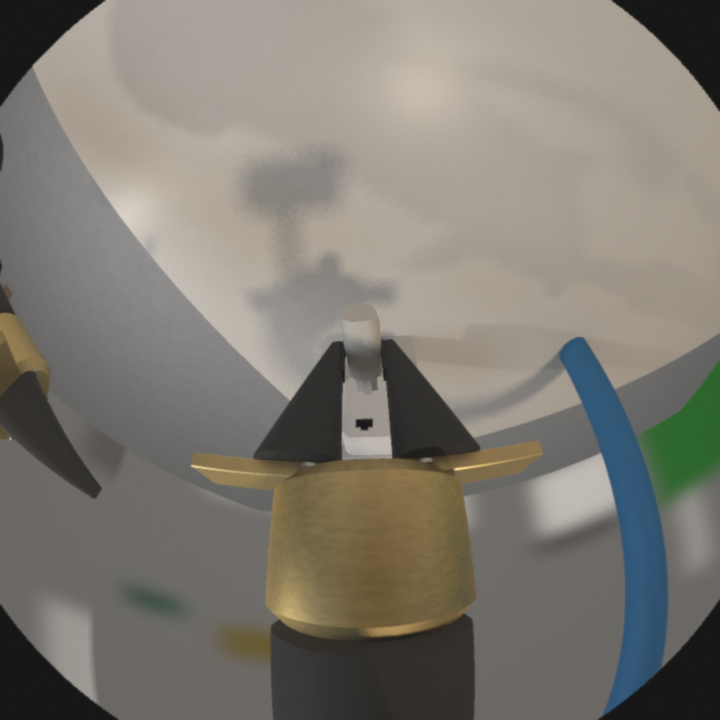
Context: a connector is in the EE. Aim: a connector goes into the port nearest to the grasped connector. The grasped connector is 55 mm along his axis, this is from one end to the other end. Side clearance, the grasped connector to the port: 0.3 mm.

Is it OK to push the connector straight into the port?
Not yet. Tilt the connector's back end 2.4 deg to the right, pivoting on its tip. Move the connector 3.5 mm to the left and 1.1 mm toward the viewer. Then guide it straight in.
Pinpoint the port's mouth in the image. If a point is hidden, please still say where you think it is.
(364, 423)
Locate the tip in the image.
(367, 386)
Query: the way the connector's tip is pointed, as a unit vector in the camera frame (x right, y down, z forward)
[0.10, 0.66, 0.75]
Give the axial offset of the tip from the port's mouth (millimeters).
41.6 mm
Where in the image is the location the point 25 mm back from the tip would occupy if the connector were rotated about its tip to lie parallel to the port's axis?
(366, 357)
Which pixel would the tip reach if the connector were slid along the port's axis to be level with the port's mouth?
(369, 421)
